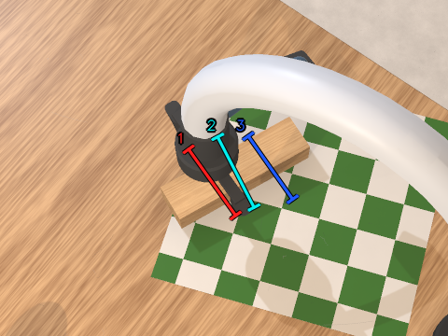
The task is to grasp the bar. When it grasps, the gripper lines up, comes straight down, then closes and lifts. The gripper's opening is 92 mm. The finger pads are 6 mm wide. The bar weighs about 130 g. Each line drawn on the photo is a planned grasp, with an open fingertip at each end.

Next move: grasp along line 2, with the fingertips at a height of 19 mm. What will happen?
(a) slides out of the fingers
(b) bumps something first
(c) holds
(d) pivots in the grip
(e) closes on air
c
